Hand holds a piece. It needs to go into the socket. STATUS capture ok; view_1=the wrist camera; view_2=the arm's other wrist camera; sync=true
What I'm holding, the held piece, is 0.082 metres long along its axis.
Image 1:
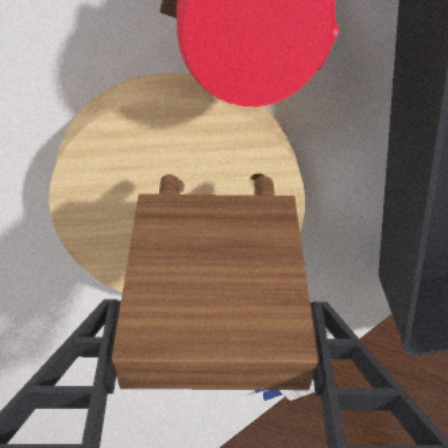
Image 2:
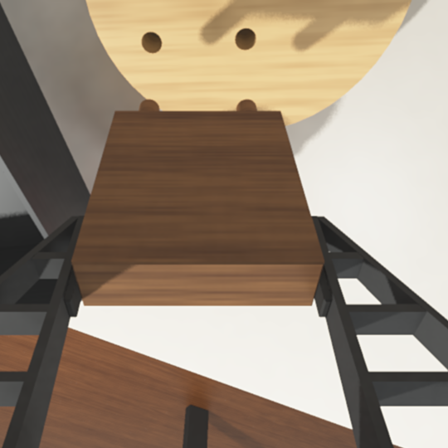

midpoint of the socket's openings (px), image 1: (216, 183)
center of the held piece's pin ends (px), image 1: (217, 182)
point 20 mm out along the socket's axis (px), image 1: (219, 215)
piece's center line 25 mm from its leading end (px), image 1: (216, 228)
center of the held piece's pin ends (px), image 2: (197, 108)
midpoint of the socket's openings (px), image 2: (198, 41)
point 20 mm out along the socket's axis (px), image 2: (194, 64)
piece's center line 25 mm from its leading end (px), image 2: (197, 145)
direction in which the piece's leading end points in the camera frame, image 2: [0.00, -0.69, 0.72]
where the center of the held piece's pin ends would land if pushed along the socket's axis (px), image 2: (201, 82)
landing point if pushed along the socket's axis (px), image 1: (214, 150)
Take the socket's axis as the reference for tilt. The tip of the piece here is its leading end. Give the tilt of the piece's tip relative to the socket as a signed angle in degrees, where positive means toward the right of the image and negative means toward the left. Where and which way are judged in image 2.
-3°
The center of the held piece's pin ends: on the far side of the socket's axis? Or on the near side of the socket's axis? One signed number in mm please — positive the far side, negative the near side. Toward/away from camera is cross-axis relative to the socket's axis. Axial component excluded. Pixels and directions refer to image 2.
+15
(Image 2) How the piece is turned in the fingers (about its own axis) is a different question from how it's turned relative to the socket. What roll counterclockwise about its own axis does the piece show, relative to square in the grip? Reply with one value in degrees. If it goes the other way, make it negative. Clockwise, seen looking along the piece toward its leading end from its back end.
0
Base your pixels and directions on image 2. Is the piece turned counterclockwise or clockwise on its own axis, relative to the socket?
clockwise
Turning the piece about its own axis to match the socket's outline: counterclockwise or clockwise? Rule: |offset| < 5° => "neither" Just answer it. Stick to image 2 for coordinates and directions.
neither
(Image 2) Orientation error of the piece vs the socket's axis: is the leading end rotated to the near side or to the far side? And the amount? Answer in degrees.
far side, 2°
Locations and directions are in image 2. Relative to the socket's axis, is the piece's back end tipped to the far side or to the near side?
near side
